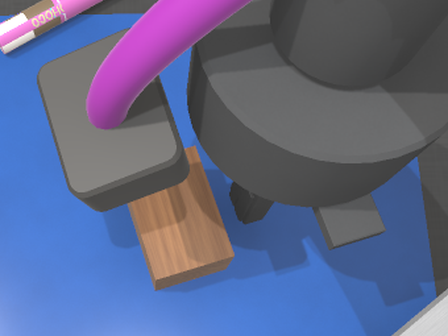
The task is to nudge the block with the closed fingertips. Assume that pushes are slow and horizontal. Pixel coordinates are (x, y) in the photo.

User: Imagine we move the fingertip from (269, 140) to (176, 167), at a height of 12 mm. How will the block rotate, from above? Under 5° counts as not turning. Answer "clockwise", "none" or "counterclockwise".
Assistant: counterclockwise
